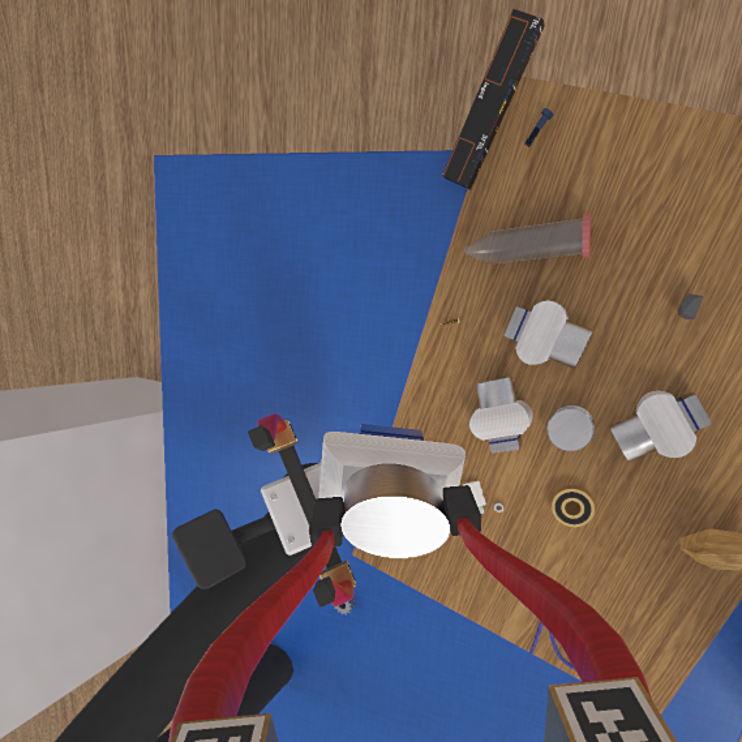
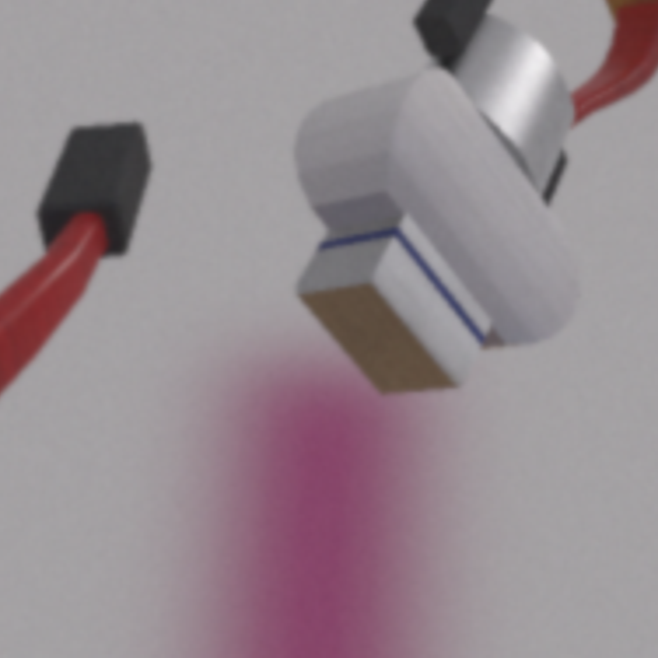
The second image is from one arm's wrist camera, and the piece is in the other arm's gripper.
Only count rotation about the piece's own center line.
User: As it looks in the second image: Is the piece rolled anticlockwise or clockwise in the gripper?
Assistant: Anticlockwise
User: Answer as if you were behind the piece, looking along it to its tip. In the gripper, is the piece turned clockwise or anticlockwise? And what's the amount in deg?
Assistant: Clockwise, 12°
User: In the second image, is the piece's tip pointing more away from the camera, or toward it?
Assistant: Toward
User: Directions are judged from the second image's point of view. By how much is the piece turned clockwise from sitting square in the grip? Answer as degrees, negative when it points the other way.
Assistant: -12
